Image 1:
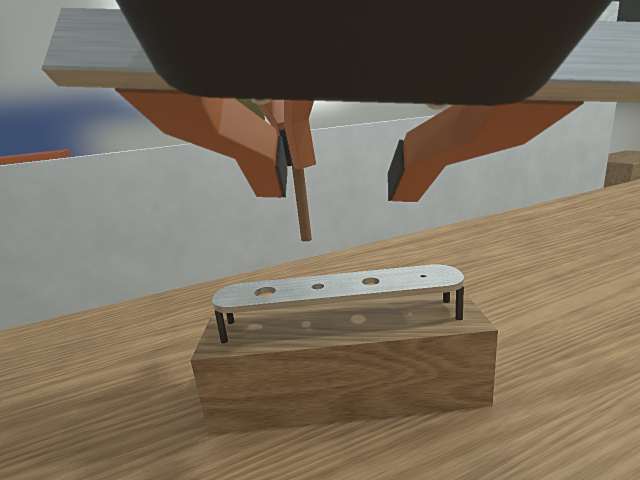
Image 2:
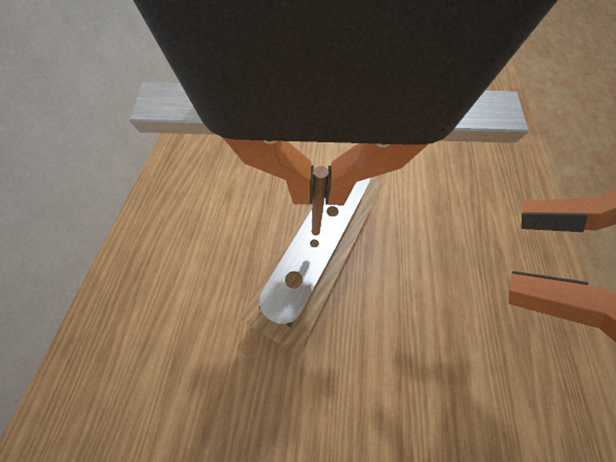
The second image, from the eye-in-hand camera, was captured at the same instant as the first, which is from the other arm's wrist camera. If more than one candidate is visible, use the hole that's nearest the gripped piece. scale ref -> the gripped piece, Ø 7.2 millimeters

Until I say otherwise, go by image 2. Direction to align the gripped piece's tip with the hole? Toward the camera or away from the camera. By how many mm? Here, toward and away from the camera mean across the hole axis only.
away, 4.8 mm
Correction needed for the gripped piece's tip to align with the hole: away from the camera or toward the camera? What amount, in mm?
away, 4.8 mm
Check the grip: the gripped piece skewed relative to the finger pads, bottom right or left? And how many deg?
0°
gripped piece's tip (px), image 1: (306, 239)
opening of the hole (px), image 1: (317, 286)
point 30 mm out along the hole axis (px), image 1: (313, 246)
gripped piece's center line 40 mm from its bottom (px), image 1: (299, 180)
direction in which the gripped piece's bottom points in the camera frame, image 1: [0.10, 0.94, 0.34]
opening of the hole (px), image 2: (314, 243)
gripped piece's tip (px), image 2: (315, 231)
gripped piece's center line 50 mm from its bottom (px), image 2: (318, 196)
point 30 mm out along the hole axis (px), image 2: (315, 229)
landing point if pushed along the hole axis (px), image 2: (314, 248)
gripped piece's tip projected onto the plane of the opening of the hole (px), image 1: (311, 288)
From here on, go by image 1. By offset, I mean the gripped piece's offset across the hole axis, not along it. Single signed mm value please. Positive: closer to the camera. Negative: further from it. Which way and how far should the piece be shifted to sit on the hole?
-2.2
